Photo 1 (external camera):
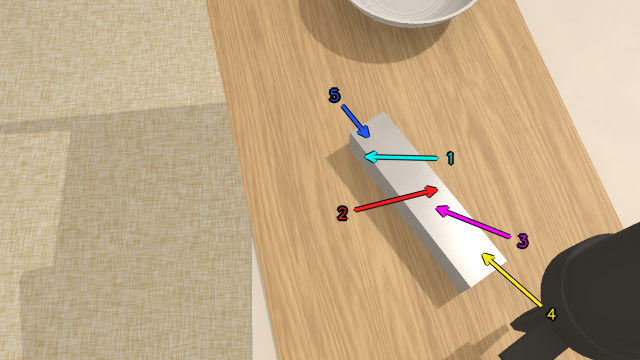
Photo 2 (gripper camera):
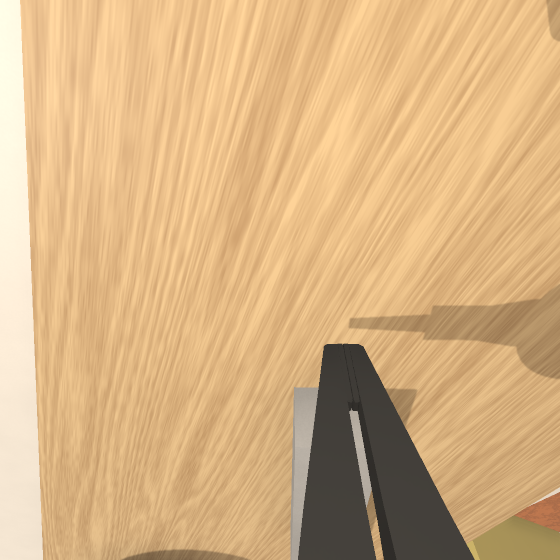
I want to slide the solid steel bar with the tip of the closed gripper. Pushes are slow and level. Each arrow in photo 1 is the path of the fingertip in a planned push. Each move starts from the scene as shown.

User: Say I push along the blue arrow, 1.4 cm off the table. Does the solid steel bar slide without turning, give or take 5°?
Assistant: Yes

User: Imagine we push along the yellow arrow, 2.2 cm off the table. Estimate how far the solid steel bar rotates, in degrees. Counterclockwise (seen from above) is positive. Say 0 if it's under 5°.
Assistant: 0
